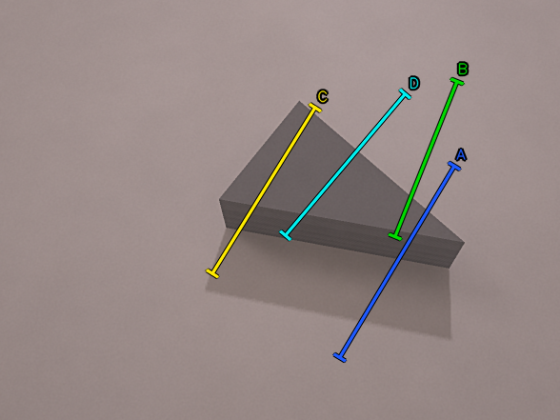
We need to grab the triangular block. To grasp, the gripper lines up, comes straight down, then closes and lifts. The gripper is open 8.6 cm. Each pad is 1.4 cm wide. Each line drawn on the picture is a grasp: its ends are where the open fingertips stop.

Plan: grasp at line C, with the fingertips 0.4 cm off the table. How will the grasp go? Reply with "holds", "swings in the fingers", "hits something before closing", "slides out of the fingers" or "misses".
holds
